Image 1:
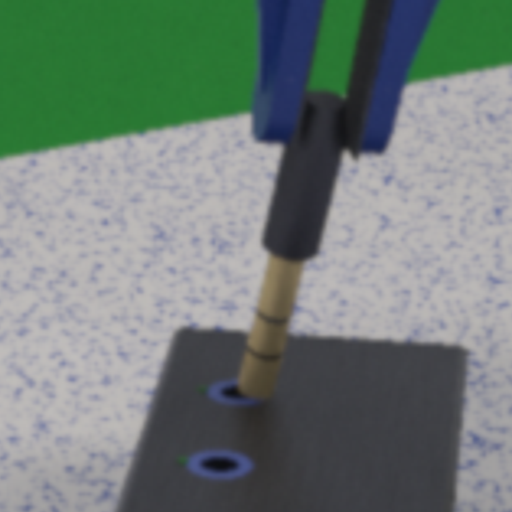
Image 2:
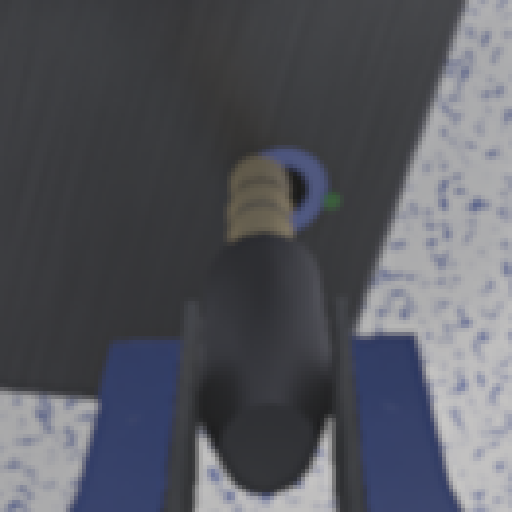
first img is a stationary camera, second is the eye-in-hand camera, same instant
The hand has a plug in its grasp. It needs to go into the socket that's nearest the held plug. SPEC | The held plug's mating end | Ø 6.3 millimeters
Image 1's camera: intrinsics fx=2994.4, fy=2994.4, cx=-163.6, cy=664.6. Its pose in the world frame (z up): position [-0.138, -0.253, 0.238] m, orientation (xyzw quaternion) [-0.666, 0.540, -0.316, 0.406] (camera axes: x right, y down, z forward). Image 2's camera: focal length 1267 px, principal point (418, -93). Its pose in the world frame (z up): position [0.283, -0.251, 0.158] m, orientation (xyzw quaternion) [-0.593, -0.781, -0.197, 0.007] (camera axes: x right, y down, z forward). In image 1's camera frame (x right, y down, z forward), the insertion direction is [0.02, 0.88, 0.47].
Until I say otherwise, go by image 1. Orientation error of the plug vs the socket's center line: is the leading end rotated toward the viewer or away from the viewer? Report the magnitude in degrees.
Away, 11°
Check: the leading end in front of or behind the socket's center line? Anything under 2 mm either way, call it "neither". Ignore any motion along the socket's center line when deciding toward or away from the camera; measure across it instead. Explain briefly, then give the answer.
Image 1: leading end at (254, 392), socket at (238, 392)
Image 2: leading end at (259, 181), socket at (280, 191)
Let g be the gap along the axis, d the offset away from image 1's camera, and s the offset to the right in image 1
s ≈ 2.8 mm
In image 1 it looks 0.1 mm out along the axis: 0.92 g + 0.39 d = 0.1
In image 2 it looks -1.8 mm out along the axis: 0.52 g + 0.77 d - 0.36 s = -1.8
Solving: g = 0.8 mm, d = -1.5 mm
Answer: neither
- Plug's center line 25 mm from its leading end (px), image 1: (284, 271)
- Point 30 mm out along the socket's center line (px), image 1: (246, 229)
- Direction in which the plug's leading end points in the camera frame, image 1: [-0.11, 0.76, 0.64]
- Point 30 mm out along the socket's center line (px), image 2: (327, 358)
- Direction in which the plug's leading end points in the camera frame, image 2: [-0.13, -0.10, 0.99]
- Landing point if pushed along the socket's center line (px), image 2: (258, 178)
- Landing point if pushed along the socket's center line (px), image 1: (254, 396)
